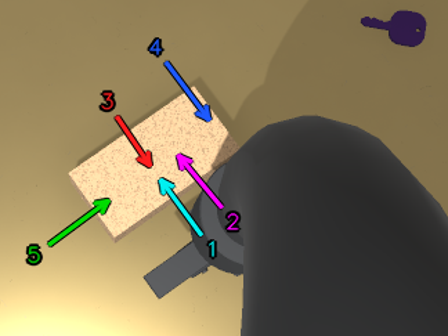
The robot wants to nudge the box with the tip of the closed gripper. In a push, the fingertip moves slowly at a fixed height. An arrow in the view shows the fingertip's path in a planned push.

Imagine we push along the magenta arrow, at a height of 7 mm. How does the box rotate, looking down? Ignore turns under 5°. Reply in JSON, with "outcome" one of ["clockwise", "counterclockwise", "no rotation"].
{"outcome": "counterclockwise"}
